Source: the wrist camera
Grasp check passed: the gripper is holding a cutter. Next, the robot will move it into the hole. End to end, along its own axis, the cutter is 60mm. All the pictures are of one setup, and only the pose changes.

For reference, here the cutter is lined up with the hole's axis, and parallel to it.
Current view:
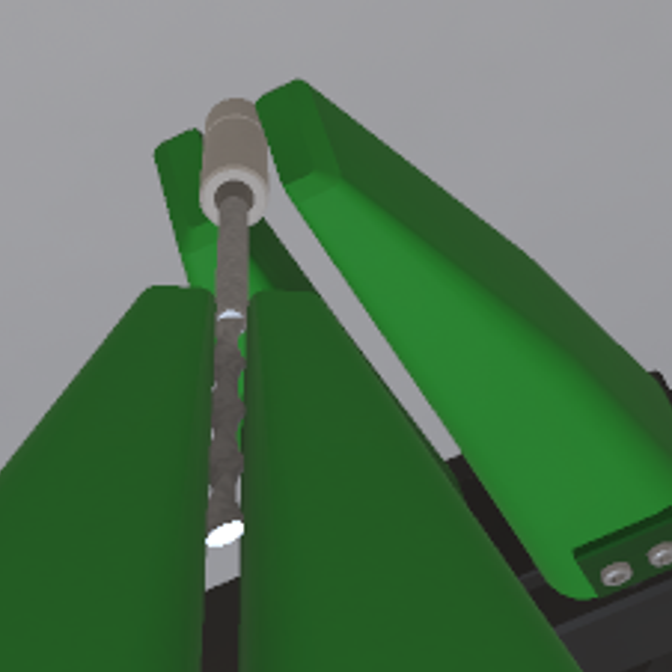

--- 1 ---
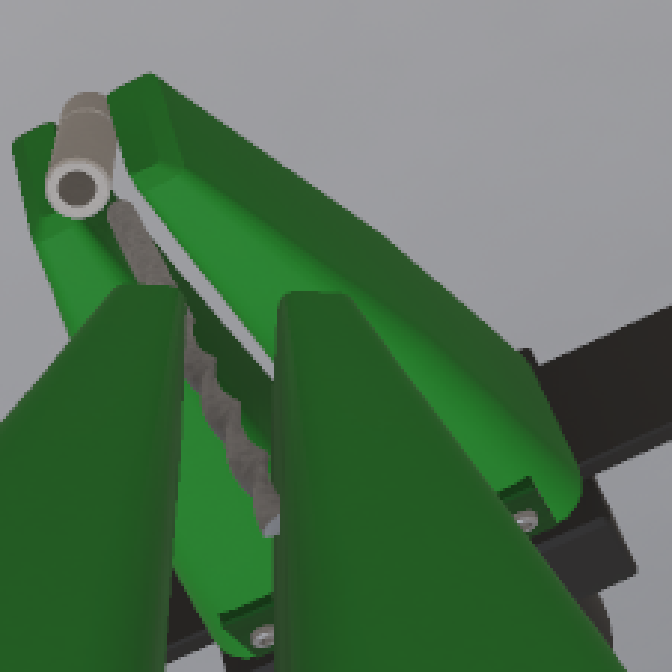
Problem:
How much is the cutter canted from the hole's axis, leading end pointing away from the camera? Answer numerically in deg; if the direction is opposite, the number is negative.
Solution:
3
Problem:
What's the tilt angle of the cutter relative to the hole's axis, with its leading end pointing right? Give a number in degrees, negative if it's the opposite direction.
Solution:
-14
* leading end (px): (120, 212)
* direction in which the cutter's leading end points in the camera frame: [-0.25, -0.26, 0.93]

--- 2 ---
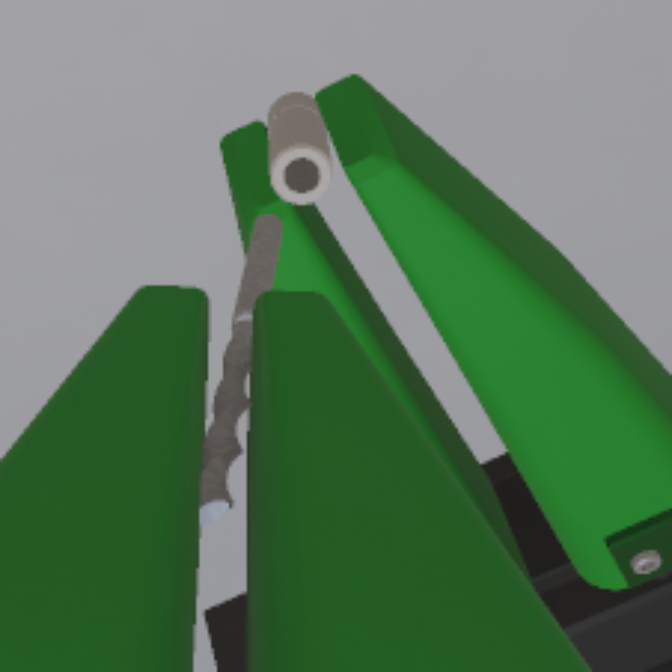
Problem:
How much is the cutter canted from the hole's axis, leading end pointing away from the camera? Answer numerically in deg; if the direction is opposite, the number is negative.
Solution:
1
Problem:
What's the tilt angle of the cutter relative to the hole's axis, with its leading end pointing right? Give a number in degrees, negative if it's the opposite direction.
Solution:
5
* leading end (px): (268, 226)
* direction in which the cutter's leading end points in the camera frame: [0.10, -0.21, 0.97]

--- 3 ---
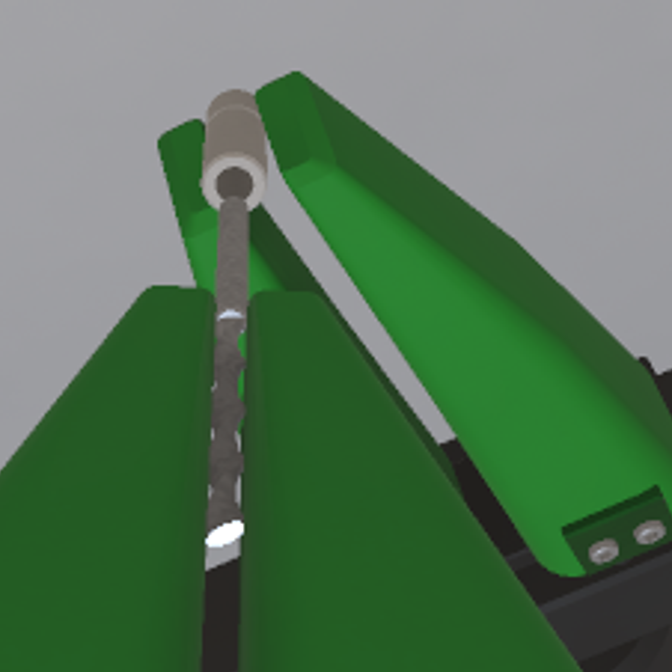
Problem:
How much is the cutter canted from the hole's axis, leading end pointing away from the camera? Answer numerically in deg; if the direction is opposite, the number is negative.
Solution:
0
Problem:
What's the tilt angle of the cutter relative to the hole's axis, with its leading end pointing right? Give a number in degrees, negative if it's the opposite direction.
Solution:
0
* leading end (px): (233, 208)
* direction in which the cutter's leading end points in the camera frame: [0.02, -0.27, 0.96]

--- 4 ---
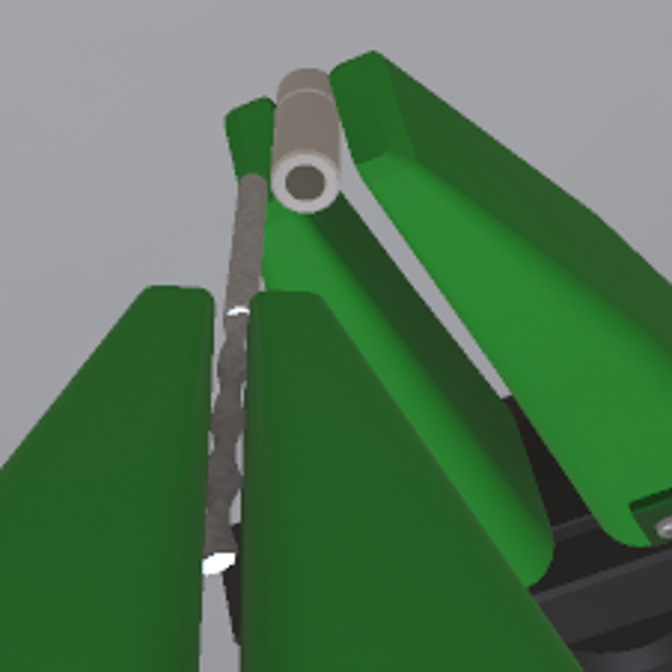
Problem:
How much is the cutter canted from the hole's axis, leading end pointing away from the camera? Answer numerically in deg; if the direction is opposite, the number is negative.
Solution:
0
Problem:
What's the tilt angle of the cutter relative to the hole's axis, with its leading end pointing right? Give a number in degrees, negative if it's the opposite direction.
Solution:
0
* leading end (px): (253, 185)
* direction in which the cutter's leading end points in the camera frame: [0.07, -0.36, 0.93]

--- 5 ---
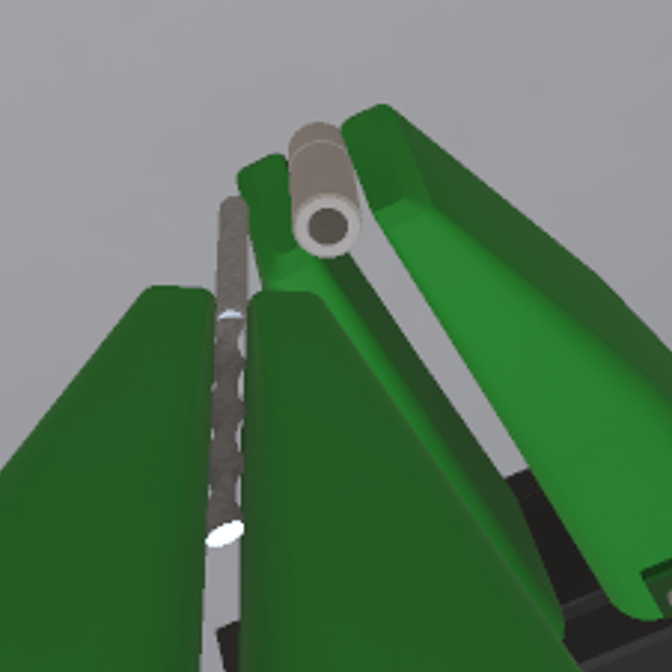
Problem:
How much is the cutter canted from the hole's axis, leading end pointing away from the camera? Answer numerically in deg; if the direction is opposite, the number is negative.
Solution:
0
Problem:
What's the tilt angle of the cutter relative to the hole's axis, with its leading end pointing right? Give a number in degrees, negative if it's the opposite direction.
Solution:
0
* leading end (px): (234, 208)
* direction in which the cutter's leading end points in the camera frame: [0.02, -0.27, 0.96]

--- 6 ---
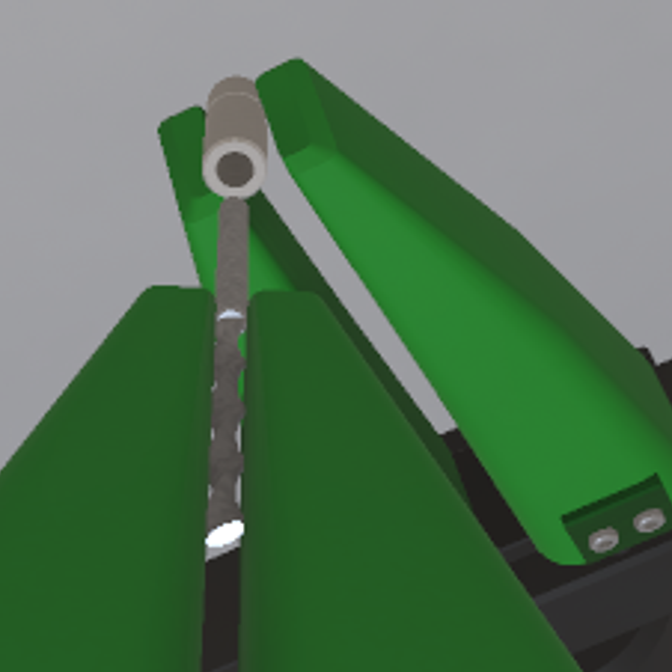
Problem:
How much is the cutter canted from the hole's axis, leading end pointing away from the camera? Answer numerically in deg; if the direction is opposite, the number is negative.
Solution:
0
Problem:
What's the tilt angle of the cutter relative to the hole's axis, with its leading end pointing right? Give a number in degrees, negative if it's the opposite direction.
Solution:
0
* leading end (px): (233, 208)
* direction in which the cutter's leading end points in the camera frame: [0.02, -0.27, 0.96]

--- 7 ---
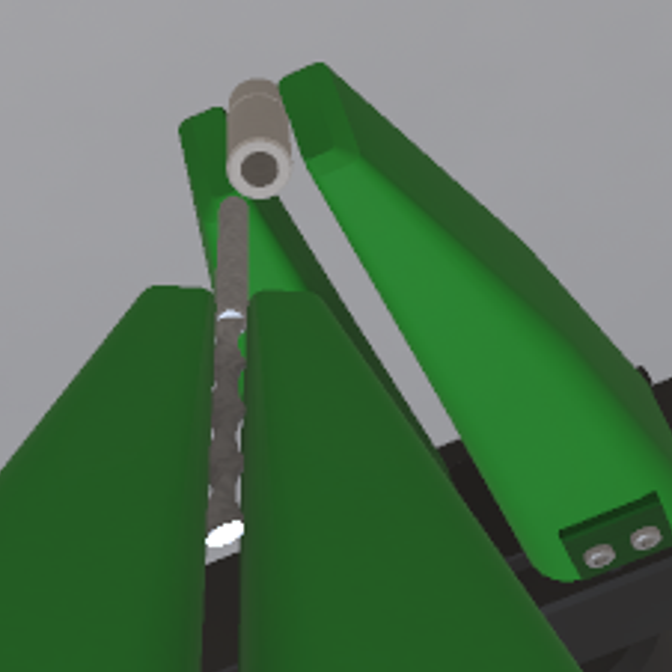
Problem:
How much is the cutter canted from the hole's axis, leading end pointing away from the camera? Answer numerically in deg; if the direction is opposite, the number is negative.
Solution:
-1
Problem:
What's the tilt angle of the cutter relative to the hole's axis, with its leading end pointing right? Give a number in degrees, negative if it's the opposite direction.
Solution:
0
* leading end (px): (233, 208)
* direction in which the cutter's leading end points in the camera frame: [0.02, -0.27, 0.96]
